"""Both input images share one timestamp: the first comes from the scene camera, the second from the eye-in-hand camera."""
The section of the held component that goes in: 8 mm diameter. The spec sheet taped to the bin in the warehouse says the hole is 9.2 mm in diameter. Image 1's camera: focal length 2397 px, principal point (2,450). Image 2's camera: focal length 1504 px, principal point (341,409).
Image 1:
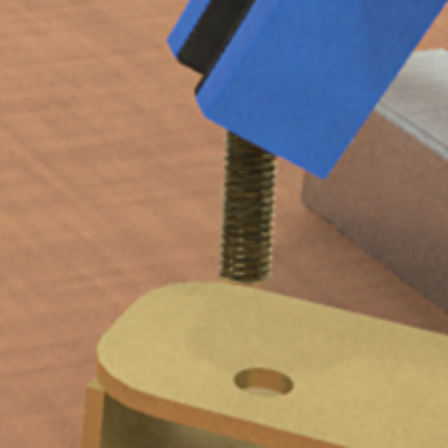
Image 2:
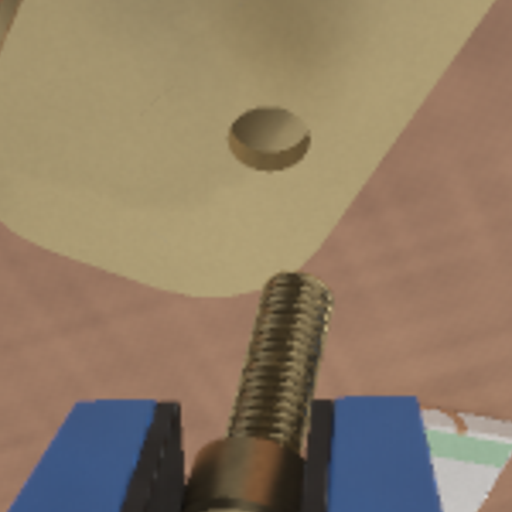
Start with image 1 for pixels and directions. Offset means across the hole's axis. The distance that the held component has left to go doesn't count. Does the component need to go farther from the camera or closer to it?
Farther from the camera, by 4.3 mm.

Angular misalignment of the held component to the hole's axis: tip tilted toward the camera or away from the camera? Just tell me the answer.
Toward
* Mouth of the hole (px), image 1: (263,382)
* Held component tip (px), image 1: (244,279)
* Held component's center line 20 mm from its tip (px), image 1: (250,145)
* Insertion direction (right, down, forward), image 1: [-0.06, 0.86, 0.50]
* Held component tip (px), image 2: (298,294)
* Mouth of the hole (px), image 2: (269,139)
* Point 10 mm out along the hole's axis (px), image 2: (268,199)
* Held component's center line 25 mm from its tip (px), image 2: (254,483)
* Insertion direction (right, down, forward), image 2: [-0.02, -0.76, 0.65]
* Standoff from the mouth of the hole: 18.8 mm
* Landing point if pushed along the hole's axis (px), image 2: (298,178)
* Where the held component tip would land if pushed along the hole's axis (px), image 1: (230,391)

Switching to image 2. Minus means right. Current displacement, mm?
-3.3 mm

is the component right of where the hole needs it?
yes
